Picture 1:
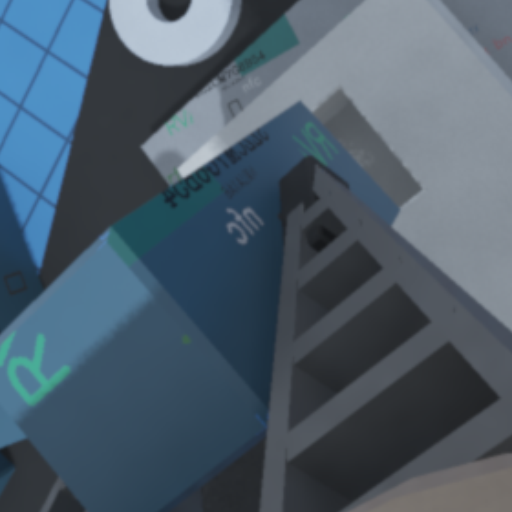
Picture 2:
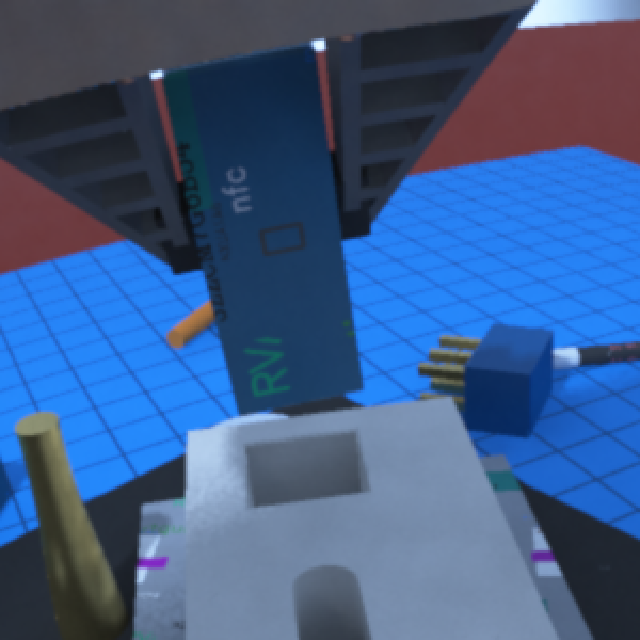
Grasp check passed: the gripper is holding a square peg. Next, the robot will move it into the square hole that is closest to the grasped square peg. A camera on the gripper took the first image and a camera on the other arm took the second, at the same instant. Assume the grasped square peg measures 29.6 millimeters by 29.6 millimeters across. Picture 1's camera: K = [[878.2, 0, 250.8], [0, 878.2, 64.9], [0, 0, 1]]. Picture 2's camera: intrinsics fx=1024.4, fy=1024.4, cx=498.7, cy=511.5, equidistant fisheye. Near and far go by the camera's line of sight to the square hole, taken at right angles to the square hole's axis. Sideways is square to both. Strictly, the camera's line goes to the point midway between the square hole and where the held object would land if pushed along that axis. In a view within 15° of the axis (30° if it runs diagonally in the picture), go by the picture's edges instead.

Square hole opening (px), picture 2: x=304, y=466
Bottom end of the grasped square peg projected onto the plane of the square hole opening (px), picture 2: x=306, y=469
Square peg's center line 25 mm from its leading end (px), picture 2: x=277, y=282
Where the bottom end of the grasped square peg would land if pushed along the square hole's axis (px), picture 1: x=337, y=182

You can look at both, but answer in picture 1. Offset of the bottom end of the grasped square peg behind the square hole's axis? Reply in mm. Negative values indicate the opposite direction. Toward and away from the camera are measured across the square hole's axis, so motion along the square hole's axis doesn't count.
-0.8

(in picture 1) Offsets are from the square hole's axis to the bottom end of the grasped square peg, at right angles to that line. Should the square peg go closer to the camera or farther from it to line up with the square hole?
Farther
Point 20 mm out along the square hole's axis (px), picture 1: x=307, y=187
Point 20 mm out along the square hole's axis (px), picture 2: x=296, y=397
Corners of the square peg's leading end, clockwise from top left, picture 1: x=213, y=189, x=301, y=106, x=394, y=207, x=300, y=286

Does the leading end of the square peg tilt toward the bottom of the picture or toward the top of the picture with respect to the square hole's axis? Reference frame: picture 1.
Up

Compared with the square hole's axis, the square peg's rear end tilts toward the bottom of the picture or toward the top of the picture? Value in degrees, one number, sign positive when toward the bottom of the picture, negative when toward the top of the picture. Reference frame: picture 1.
9
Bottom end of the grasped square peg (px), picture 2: x=294, y=370
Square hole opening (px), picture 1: x=332, y=177
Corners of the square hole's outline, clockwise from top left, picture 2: x=244, y=444, x=355, y=429, x=371, y=489, x=248, y=507
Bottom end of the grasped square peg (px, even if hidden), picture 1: x=301, y=197
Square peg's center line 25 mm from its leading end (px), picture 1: x=263, y=237

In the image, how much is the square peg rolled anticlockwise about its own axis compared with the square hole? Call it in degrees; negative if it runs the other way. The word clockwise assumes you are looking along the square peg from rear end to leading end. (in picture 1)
1
